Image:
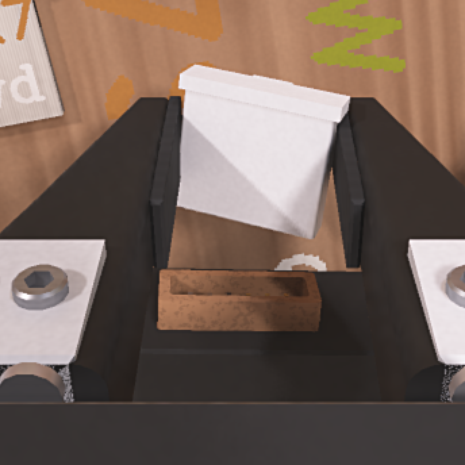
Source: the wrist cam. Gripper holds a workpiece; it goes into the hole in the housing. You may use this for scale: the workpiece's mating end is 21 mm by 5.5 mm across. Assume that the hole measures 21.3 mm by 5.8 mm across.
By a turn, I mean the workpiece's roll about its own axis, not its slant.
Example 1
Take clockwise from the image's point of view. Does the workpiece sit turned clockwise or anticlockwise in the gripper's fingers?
clockwise
